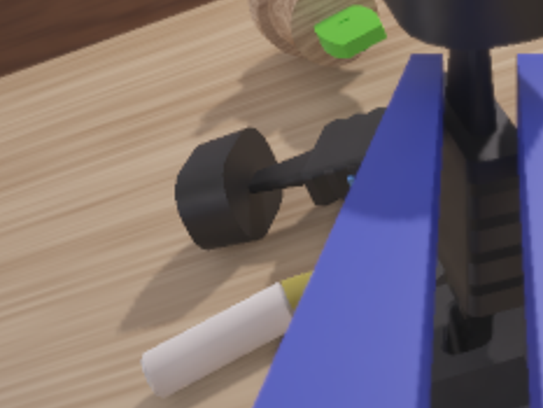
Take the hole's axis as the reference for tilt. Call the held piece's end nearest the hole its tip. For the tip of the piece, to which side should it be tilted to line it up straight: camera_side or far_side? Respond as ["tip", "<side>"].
["tip", "camera_side"]

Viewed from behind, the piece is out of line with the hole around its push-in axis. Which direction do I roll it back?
Clockwise

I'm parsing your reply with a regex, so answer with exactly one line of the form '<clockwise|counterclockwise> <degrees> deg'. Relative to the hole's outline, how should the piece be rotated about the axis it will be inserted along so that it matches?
clockwise 20 deg

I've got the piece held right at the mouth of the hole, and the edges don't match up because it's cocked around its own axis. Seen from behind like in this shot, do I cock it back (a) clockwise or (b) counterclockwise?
a

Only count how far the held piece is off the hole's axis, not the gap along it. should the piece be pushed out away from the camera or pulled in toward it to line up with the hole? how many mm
pulled in toward the camera, 1.4 mm

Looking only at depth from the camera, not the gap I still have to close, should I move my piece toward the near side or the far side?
Toward the near side.

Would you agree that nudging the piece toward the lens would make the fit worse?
No

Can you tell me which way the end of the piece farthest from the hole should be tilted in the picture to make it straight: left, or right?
Left

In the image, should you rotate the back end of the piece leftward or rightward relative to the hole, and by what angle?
Leftward, 18°

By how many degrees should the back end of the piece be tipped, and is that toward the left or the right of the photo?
18°, toward the left.

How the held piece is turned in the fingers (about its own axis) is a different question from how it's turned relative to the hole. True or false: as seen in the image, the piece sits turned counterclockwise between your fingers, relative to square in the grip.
True

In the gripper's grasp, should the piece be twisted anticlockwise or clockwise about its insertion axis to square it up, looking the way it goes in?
Clockwise

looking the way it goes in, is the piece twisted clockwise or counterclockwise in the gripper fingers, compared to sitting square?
counterclockwise

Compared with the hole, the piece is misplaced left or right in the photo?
Right
